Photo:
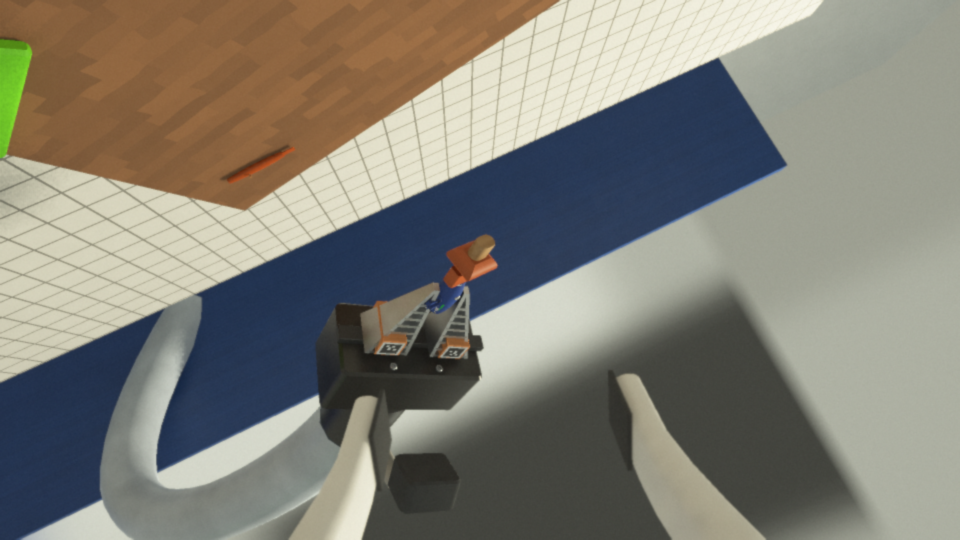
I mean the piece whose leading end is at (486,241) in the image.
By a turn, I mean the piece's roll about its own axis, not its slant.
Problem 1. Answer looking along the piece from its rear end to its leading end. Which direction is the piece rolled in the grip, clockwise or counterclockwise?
Clockwise
